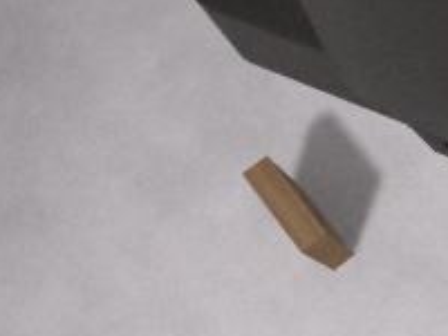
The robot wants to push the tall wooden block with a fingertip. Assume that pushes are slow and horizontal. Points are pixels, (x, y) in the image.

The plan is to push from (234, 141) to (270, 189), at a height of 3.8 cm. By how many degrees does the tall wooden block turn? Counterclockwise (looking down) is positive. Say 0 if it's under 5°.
0
